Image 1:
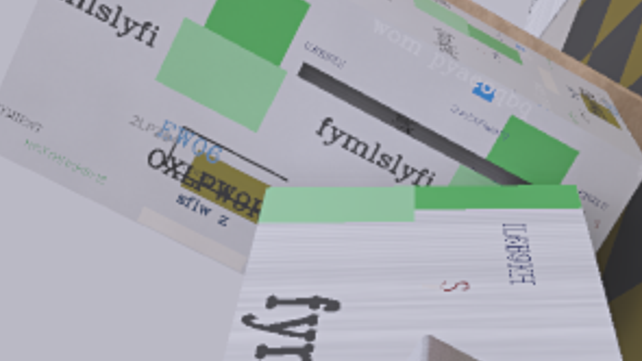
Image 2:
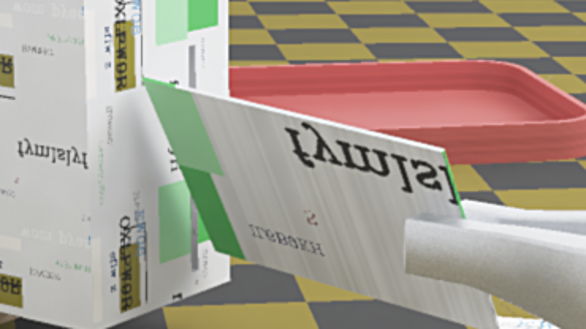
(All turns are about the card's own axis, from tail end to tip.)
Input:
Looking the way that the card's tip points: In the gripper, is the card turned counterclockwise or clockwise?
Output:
Counterclockwise

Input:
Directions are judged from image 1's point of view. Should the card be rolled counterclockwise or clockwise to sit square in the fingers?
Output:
Clockwise

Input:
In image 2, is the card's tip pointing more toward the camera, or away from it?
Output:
Away
